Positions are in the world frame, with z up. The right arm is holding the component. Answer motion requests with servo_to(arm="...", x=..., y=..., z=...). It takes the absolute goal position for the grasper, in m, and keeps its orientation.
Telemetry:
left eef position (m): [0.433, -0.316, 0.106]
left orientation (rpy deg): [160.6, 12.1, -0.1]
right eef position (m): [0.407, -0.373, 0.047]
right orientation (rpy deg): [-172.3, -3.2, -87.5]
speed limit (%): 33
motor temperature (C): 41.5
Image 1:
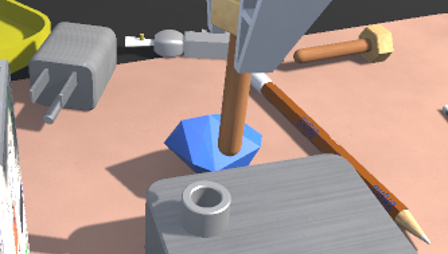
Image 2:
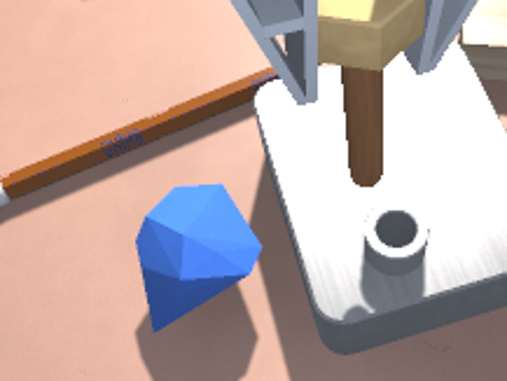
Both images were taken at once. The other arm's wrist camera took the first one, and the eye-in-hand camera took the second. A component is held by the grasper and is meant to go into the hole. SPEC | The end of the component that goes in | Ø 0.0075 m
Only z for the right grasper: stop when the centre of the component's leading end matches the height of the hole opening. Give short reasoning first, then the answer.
Now at [0.407, -0.373, 0.047]
Move by [0.000, 0.000, -0.012]
x: 0.407 + 0.000 = 0.407
y: -0.373 + 0.000 = -0.373
z: 0.047 - 0.012 = 0.035
Answer: servo_to(arm="right", x=0.407, y=-0.373, z=0.035)
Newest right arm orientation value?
[-172.3, -3.2, -87.5]
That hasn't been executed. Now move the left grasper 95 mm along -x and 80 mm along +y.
servo_to(arm="left", x=0.338, y=-0.236, z=0.106)
